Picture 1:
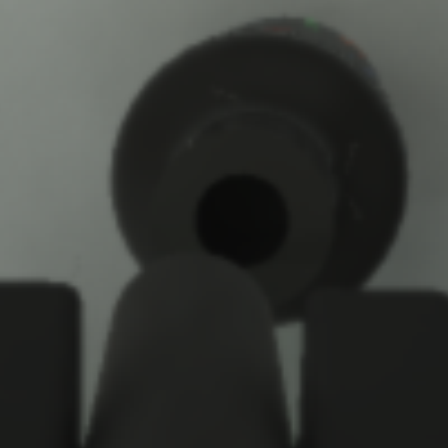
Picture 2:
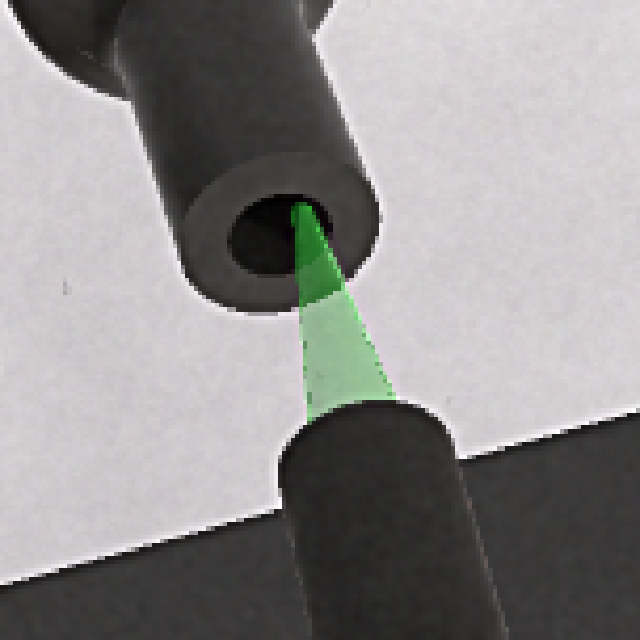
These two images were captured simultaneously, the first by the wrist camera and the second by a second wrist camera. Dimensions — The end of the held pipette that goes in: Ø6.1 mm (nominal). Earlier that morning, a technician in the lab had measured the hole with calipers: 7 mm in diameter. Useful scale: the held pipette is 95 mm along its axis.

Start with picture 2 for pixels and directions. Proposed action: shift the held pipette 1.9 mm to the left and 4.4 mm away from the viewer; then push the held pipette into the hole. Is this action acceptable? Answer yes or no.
No. Tilt the held pipette's rear end 4° to the right, pivoting on its tip. Then make that move, and guide it straight in.
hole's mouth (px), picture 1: [241, 220]
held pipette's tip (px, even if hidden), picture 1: [193, 272]
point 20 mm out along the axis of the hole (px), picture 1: [227, 253]
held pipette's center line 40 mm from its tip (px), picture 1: [190, 398]
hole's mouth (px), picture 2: [280, 235]
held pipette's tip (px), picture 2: [302, 211]
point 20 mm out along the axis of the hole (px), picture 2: [357, 449]
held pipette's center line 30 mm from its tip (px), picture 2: [391, 567]
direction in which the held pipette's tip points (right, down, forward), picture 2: [-0.21, -0.77, 0.60]
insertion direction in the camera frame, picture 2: [-0.28, -0.76, 0.59]
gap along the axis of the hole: 3.4 mm
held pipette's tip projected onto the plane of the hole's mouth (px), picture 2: [289, 177]
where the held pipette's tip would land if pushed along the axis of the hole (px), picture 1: [196, 266]
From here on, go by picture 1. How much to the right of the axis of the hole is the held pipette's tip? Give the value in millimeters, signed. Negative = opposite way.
-3.3
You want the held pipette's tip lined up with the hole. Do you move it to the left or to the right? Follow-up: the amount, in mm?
right, 3.3 mm
